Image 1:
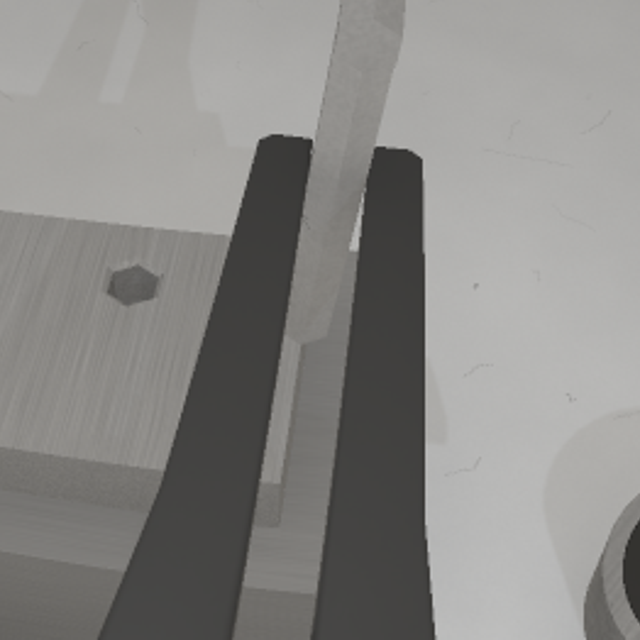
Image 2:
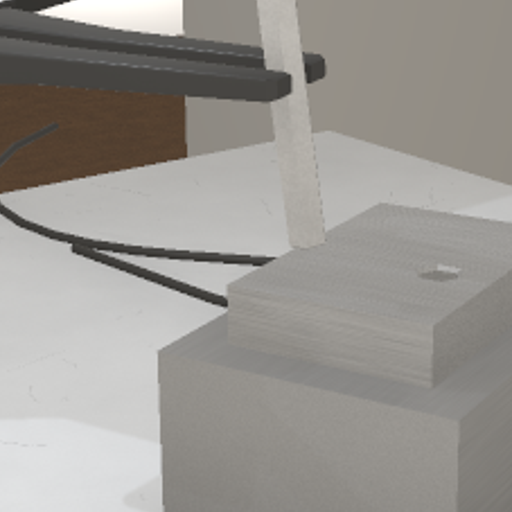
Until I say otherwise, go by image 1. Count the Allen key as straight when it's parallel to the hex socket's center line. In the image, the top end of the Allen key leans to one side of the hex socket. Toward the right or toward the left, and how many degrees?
Toward the right, 6°

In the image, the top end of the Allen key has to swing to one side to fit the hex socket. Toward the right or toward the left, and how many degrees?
Toward the left, 6°

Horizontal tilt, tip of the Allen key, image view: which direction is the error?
Left

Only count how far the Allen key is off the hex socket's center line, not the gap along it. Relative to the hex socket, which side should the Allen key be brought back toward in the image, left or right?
Left

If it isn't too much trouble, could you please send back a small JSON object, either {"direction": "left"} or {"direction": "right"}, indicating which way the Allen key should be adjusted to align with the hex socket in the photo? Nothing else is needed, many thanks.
{"direction": "left"}

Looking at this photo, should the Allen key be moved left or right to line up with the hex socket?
It should be moved left.

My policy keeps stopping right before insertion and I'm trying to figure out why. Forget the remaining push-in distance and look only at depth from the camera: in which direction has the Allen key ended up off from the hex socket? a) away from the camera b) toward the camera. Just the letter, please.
b

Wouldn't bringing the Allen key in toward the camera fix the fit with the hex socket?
No

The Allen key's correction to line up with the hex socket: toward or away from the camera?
Away

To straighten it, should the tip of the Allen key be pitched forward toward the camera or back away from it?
The tip should be pitched forward toward the camera.
